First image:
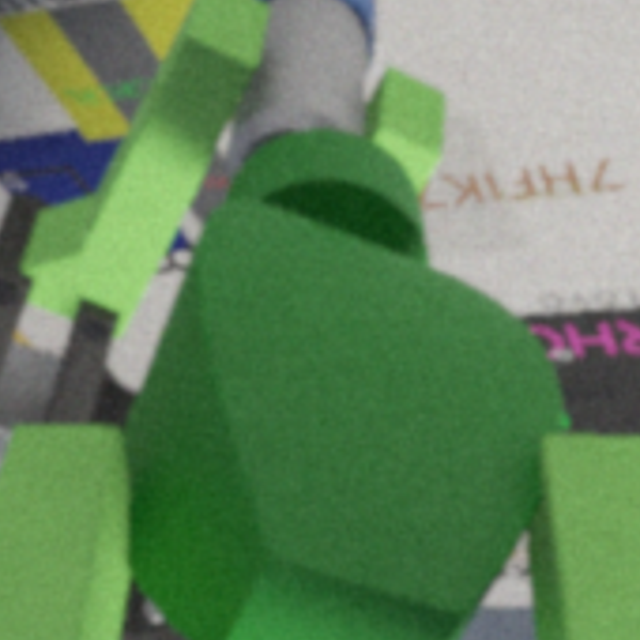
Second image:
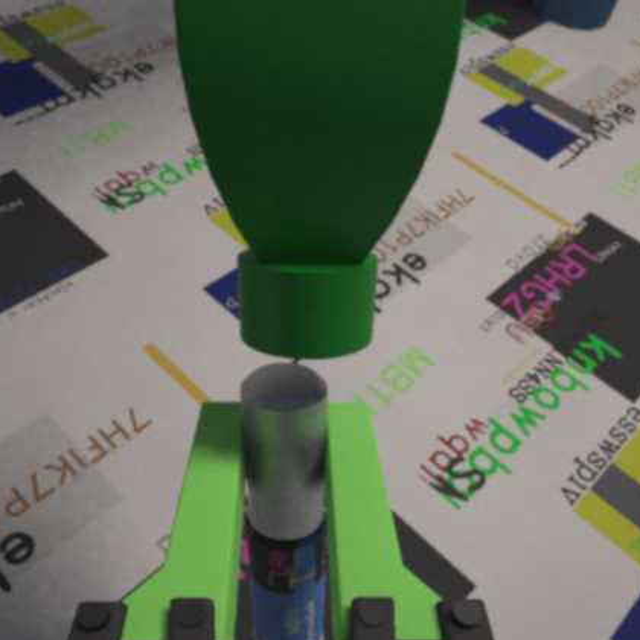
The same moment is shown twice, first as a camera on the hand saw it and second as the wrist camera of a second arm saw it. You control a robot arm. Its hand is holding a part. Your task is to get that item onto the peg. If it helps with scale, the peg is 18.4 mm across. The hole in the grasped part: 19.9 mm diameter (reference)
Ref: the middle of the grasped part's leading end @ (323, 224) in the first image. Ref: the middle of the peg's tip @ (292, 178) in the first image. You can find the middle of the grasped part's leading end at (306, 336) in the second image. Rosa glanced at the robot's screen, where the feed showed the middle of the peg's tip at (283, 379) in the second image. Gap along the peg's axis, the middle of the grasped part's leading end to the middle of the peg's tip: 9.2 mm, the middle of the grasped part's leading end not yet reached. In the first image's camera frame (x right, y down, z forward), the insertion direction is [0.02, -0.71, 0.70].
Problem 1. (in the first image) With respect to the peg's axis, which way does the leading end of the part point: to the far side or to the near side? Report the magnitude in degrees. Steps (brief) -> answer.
If it were straight, the part would be seen about 32° from end-on
It's seen about 26° from end-on
Its tail end leans 32 - 26 = 6° to the near side, so its leading end points to the far side
=> Far side, 6°
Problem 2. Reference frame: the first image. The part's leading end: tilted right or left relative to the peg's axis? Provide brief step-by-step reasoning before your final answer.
Leading end at (323, 224)
50 mm back along its center line: (331, 443)
If it were straight, that would be at (301, 483)
The difference has a component of 25.6 px right
At about 9.73 px/mm, that's 25.6 / 9.73 = 2.6 mm
Its tail end leans asin(2.6 / 50) = 3° that way, so its leading end points left
=> Left
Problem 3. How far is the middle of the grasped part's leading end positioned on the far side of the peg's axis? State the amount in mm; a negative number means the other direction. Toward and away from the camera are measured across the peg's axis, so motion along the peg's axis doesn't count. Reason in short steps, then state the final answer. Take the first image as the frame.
The first image: leading end at (323, 224), peg at (292, 178)
The second image: leading end at (306, 336), peg at (283, 379)
Let g be the gap along the axis, d the offset away from the first image's camera, and s the offset to the right in the first image
s ≈ 4.6 mm
In the first image it looks 5.2 mm out along the axis: 0.5 g + 0.87 d - 0.02 s = 5.2
In the second image it looks 8.3 mm out along the axis: 0.87 g - 0.47 d + 0.16 s = 8.3
Solving: g = 9.1 mm, d = 0.8 mm
=> 0.8
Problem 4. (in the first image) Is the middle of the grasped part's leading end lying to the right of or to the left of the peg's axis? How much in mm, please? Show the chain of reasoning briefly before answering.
Leading end at (323, 224), peg at (292, 178)
Gap along the axis ≈ 9.2 mm
Pushed straight on, it lands at (326, 188)
Its miss has a component of 34.7 px right
Scale that way ≈ 7.49 px/mm
Offset = 34.7 / 7.49 = 4.6 mm
=> Right, 4.6 mm
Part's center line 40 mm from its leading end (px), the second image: (310, 96)
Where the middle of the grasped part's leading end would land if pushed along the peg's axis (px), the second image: (306, 376)
